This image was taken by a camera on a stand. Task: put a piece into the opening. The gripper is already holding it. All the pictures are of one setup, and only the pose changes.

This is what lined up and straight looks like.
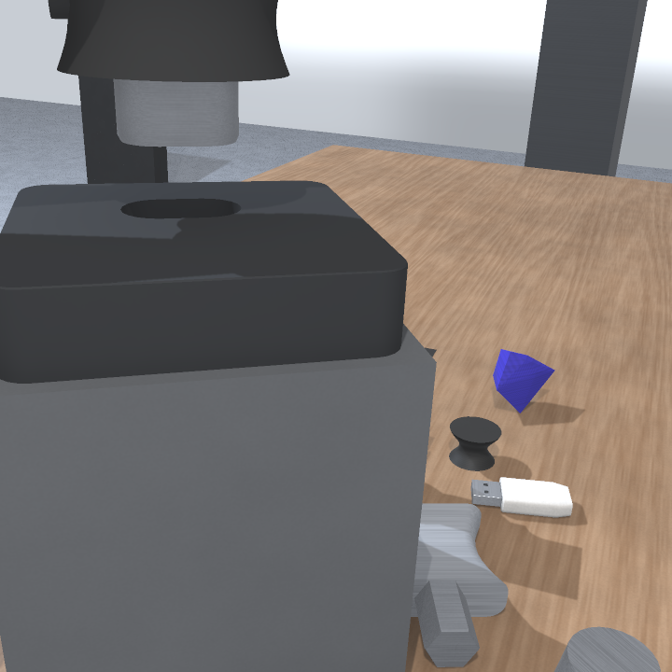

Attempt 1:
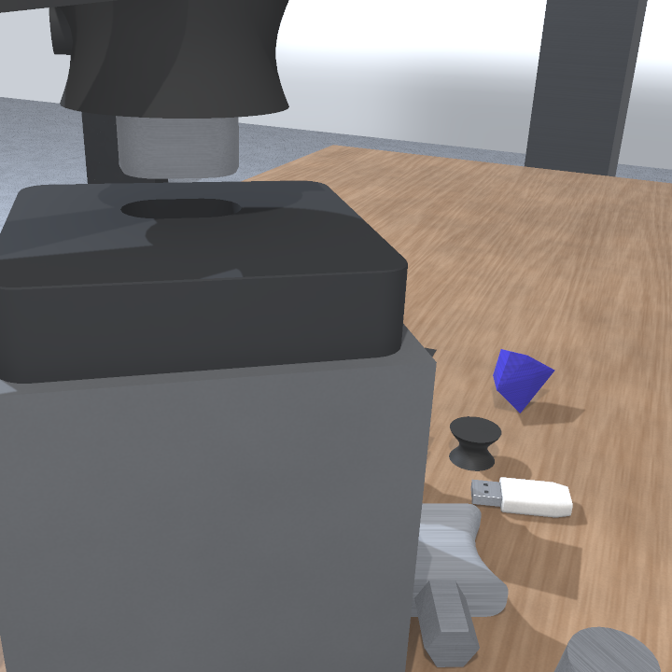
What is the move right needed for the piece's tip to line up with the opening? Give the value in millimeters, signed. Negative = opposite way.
0.0

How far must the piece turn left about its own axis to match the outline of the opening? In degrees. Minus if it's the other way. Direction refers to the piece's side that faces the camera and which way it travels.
0

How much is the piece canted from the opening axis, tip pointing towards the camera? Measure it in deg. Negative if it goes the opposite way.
0

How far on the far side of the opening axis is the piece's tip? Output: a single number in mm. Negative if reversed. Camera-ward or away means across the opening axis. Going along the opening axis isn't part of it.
-0.1

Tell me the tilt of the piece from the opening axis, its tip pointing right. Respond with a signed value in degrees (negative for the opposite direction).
0
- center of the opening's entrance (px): (181, 208)

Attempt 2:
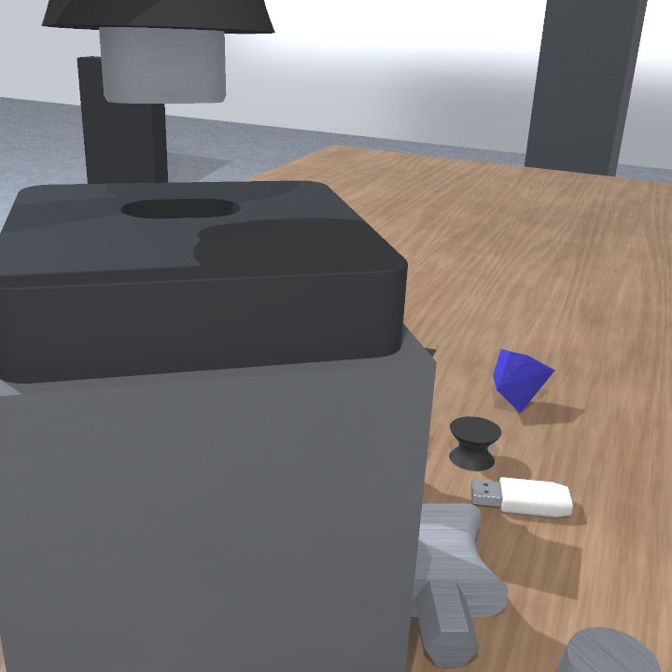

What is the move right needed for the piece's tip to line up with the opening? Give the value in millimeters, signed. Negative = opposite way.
2.8

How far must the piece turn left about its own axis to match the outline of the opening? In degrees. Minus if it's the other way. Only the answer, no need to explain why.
17

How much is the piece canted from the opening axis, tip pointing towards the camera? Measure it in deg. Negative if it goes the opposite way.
4

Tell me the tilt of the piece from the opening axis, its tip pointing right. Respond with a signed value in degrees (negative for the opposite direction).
0
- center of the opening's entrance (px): (181, 208)

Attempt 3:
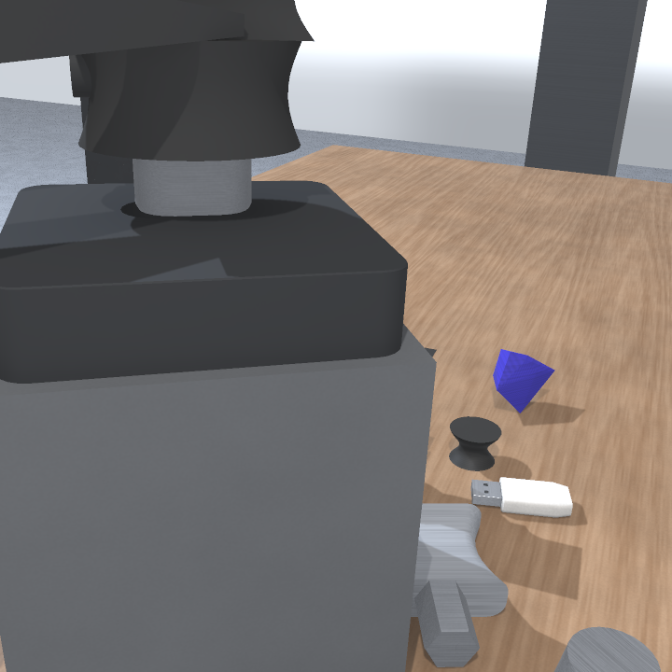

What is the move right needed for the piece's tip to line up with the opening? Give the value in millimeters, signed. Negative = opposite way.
-3.4

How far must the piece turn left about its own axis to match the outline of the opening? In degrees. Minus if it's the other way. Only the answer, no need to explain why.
1

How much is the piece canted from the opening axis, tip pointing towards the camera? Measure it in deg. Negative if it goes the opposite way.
0

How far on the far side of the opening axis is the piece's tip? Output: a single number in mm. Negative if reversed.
0.8

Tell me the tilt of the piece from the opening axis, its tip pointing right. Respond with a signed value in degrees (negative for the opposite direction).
0
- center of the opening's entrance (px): (181, 208)
